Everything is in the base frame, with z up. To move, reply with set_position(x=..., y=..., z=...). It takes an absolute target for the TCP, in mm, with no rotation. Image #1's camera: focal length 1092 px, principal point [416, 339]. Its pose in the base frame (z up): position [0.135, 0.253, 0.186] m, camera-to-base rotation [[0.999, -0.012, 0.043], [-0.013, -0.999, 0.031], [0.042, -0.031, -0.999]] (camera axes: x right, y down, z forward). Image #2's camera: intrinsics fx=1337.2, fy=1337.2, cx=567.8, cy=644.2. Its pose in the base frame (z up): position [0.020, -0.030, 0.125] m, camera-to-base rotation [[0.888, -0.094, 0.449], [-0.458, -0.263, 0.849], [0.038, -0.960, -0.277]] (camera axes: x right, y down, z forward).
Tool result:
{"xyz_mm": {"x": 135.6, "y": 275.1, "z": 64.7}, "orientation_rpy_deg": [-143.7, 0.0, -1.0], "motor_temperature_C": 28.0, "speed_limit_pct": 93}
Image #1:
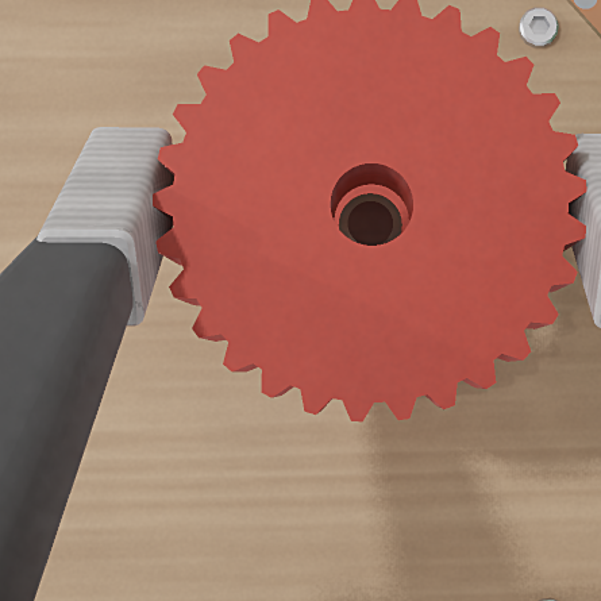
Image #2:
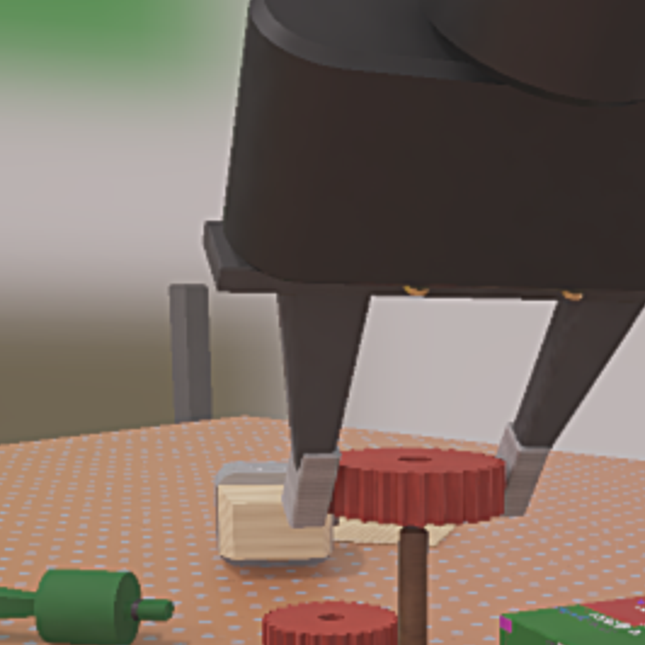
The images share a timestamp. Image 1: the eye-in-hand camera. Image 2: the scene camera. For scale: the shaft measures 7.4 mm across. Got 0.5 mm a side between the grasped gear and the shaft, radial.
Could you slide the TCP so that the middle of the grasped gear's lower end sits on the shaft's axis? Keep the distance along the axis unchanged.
set_position(x=135.5, y=275.5, z=64.7)

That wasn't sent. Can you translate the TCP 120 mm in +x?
set_position(x=255.6, y=275.1, z=64.7)
